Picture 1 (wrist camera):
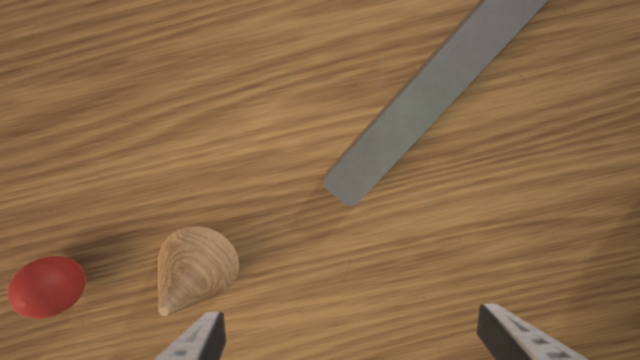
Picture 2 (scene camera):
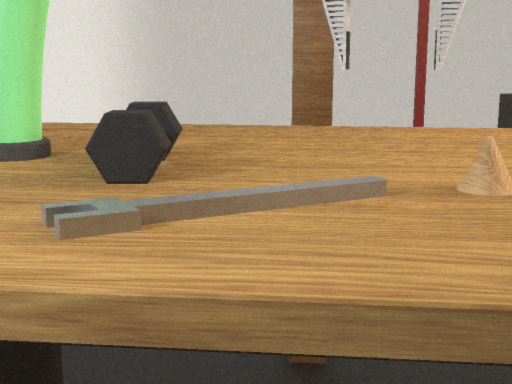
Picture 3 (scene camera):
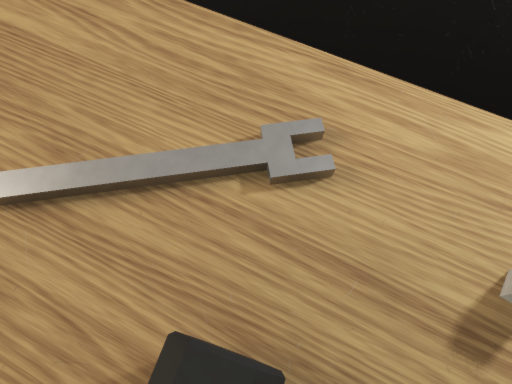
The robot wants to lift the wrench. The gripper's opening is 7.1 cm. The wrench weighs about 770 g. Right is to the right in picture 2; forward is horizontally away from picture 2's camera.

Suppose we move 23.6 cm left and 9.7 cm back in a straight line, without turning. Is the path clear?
Yes
